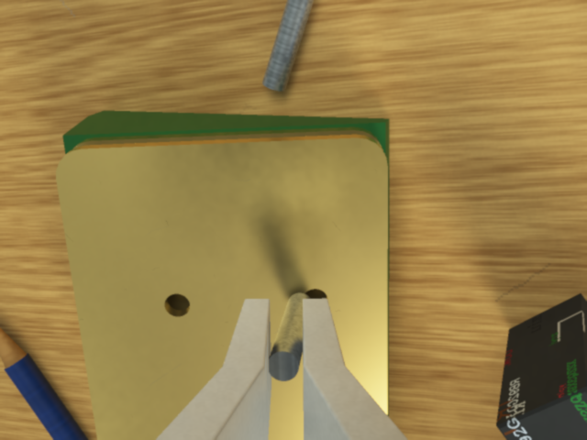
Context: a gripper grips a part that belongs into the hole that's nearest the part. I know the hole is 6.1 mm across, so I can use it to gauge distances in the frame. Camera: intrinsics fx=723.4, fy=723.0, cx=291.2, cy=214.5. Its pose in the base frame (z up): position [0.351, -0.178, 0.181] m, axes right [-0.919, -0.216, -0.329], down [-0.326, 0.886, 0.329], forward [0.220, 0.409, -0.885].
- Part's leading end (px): [300, 304]
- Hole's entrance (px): [315, 300]
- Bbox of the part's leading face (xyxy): [287, 293, 312, 316]
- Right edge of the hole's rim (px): [327, 300]
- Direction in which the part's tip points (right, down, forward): [0.10, -0.18, 0.98]
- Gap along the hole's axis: 2.1 mm
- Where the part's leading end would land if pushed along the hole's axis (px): [300, 300]

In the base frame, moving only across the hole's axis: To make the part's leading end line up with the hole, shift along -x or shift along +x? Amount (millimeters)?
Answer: 3.3 mm -x

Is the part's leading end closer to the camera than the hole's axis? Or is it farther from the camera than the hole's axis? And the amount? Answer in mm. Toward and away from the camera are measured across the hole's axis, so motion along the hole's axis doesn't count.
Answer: 0.0 mm

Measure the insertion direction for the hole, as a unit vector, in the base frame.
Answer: [0.31, 0.09, -0.95]

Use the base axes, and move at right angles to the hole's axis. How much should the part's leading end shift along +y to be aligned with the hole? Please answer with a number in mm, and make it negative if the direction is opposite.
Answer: -0.9

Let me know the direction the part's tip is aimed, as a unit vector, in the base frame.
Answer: [0.19, 0.22, -0.96]

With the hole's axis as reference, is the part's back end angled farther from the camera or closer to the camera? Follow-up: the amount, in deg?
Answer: 9.0° closer

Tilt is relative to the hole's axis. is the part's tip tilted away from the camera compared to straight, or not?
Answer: yes

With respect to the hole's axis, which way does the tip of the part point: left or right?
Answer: Right

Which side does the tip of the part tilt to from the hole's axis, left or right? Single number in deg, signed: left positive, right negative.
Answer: -4.8

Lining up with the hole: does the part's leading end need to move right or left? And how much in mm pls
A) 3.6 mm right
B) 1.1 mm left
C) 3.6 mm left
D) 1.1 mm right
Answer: A

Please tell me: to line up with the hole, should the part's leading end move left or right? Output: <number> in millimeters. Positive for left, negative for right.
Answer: -3.6
